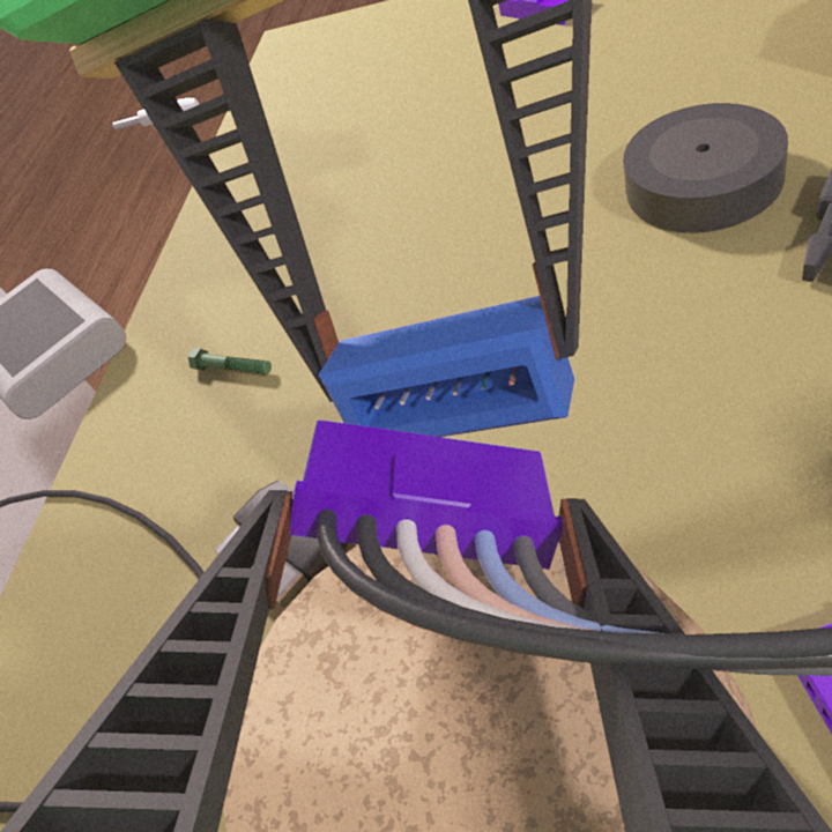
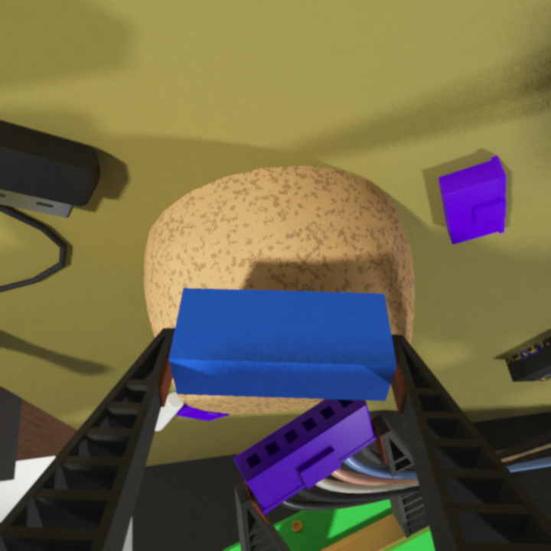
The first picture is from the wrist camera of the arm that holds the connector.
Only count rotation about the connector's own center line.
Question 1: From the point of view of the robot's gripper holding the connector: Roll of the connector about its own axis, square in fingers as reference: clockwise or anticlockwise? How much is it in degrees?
8° clockwise
